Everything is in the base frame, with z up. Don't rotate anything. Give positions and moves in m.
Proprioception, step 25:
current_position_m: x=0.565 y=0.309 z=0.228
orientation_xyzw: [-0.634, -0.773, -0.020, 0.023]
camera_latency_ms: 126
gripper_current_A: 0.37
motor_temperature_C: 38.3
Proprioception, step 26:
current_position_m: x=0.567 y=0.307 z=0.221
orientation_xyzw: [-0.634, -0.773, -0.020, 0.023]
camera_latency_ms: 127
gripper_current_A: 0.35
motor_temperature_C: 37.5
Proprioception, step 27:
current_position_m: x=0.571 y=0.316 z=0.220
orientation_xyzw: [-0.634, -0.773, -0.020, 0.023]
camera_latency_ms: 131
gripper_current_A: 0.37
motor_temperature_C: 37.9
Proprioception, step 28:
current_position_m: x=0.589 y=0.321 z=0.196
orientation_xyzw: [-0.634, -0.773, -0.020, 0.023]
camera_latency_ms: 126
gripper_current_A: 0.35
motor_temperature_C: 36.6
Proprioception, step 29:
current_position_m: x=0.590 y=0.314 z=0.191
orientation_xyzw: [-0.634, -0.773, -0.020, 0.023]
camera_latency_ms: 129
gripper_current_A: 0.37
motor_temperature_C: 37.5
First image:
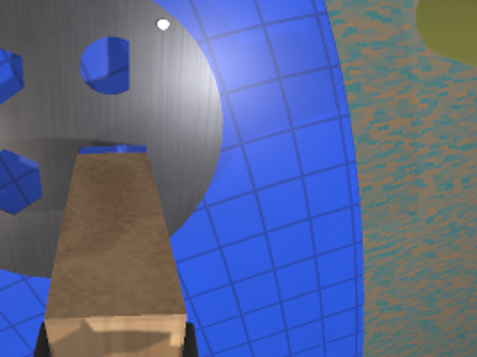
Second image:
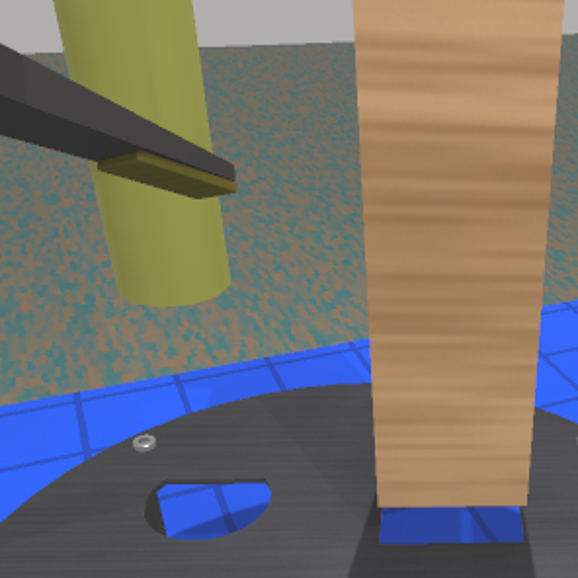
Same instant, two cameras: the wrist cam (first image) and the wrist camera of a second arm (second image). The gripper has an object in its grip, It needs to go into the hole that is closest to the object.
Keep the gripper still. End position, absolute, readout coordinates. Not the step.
x=0.590 y=0.314 z=0.191
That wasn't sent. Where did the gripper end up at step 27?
x=0.571 y=0.316 z=0.220
